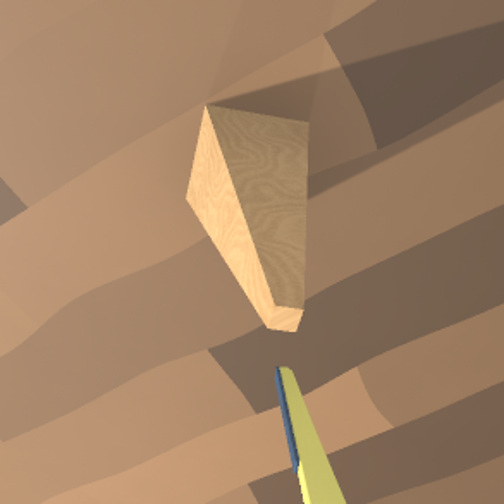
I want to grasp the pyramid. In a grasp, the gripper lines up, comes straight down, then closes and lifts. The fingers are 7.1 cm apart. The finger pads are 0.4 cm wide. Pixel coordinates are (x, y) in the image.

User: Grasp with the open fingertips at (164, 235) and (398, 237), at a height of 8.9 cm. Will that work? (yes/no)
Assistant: no
